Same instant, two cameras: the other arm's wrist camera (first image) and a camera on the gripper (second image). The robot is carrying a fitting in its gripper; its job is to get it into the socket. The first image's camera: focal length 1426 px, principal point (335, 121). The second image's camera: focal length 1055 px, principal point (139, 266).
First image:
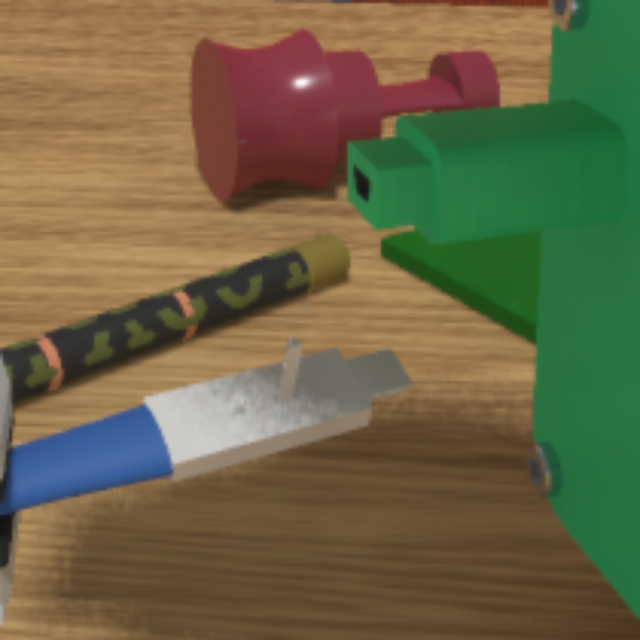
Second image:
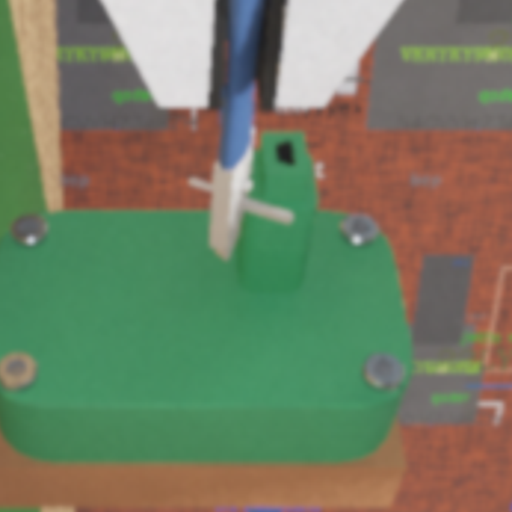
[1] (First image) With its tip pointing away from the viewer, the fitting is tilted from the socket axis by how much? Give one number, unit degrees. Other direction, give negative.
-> 8
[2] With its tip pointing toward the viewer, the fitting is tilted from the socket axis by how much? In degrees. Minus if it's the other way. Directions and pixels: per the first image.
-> -8
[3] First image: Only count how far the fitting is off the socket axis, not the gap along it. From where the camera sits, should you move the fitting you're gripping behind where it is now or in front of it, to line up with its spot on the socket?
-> Behind
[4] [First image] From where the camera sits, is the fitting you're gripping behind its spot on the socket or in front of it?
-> In front
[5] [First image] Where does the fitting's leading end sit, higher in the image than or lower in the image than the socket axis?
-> Lower
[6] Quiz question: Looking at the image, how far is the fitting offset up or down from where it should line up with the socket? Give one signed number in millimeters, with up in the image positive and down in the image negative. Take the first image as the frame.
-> -17 mm
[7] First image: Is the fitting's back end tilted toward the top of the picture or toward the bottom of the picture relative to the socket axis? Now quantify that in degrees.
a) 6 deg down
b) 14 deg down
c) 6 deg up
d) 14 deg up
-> a
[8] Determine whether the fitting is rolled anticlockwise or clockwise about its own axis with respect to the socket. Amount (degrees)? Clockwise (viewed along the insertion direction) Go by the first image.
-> Unclear from this view: somewhere between 41 deg clockwise and 13 deg clockwise. I'd look again from closer, or from another side.
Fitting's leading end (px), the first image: (400, 372)
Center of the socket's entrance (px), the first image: (361, 185)
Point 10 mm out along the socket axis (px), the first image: (261, 195)
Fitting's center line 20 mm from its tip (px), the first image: (180, 433)
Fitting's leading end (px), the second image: (226, 245)
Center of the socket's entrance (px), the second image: (285, 153)
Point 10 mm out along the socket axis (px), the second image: (292, 101)
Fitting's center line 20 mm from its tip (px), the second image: (233, 156)
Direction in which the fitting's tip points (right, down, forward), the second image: [0.03, 0.49, 0.87]
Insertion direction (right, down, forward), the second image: [0.00, 0.62, 0.78]
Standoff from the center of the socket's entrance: 3 mm
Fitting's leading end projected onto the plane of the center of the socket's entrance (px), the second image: (224, 260)
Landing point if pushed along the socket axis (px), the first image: (434, 367)
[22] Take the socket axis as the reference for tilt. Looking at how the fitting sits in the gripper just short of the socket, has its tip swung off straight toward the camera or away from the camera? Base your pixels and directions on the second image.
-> Its tip has swung 10° away from the camera.
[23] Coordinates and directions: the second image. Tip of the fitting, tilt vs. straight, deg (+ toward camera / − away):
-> -10°
